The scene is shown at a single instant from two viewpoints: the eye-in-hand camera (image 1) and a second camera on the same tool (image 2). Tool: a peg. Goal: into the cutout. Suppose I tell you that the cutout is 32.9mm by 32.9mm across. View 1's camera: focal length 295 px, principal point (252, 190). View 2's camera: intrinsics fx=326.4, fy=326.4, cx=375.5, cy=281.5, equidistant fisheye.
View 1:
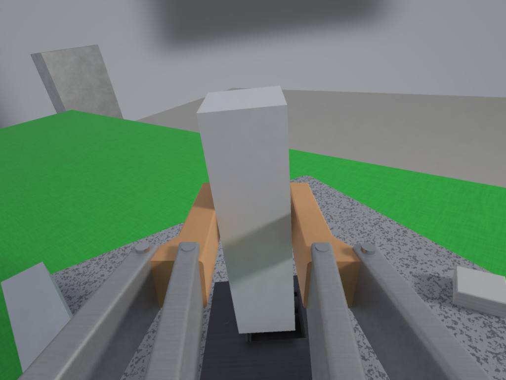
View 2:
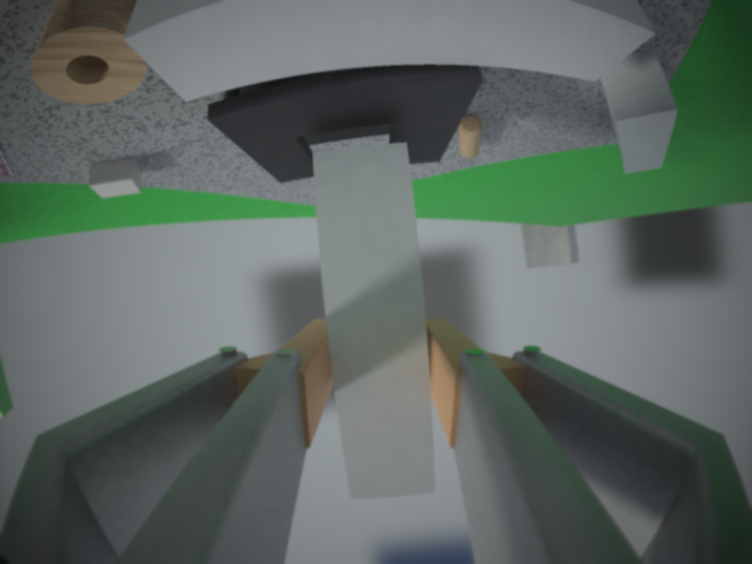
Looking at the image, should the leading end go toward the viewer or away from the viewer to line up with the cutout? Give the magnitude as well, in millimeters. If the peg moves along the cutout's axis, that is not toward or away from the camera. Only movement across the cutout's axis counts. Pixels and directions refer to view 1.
0.7 mm away

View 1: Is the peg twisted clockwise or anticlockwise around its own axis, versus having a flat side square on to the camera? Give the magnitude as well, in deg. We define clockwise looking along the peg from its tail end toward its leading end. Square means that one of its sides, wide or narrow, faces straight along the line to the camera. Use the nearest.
3.3 degrees clockwise

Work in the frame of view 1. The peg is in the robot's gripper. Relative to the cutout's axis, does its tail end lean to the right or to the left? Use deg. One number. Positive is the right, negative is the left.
1.6

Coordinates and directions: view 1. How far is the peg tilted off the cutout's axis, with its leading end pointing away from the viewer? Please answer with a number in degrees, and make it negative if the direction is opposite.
1.3

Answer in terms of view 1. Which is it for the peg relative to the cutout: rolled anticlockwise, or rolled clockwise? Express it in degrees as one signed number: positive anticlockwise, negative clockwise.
0.0
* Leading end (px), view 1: (265, 307)
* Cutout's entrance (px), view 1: (273, 313)
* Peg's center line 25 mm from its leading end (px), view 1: (262, 279)
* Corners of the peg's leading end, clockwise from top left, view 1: (241, 288), (289, 285), (295, 330), (238, 333)
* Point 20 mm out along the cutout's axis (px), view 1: (270, 291)
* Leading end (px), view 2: (362, 162)
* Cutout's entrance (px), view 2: (349, 147)
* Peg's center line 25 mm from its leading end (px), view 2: (368, 226)
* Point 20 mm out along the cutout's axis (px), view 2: (355, 196)
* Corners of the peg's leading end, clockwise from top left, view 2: (312, 152), (406, 142), (401, 172), (327, 179)
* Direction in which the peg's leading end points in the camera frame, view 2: [-0.09, -1.00, -0.01]
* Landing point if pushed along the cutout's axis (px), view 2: (359, 145)
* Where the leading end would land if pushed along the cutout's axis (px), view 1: (267, 315)
